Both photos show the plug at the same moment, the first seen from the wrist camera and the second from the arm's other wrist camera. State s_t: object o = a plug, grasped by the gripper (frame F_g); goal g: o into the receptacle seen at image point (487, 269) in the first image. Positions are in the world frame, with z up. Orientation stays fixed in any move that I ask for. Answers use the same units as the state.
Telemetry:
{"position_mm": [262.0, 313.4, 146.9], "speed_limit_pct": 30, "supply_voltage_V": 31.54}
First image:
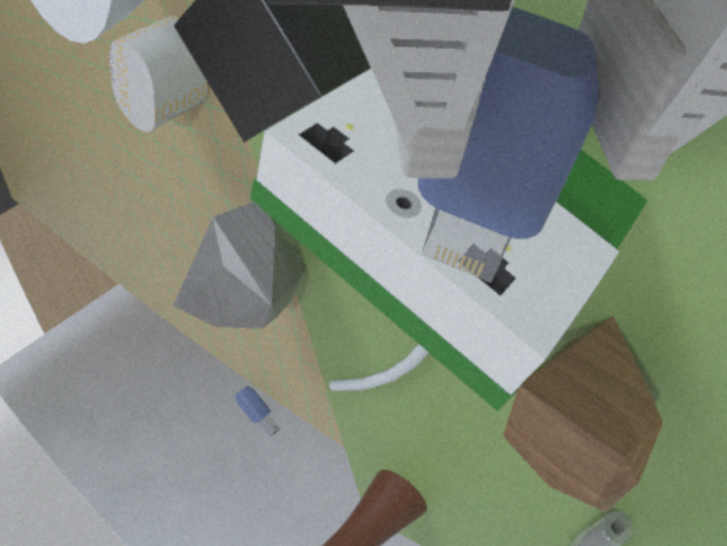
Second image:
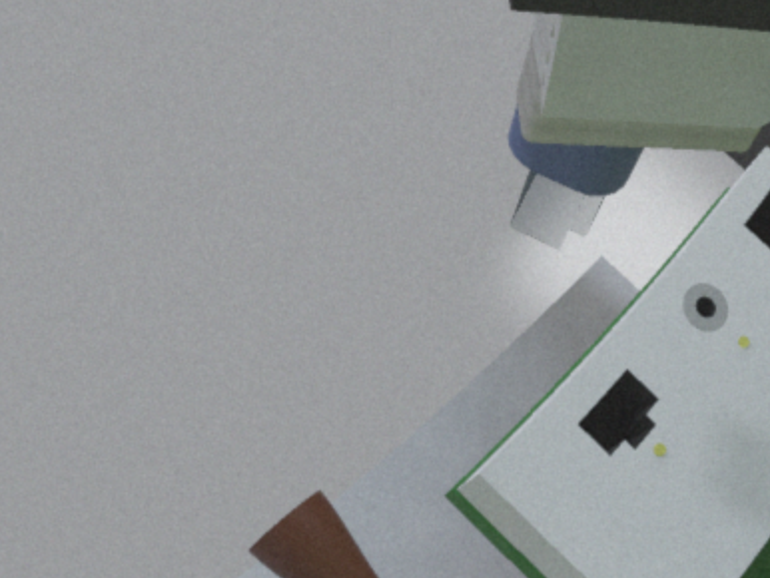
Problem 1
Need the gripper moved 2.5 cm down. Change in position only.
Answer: [0.0, 0.0, -25.0]

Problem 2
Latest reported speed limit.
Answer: 30%
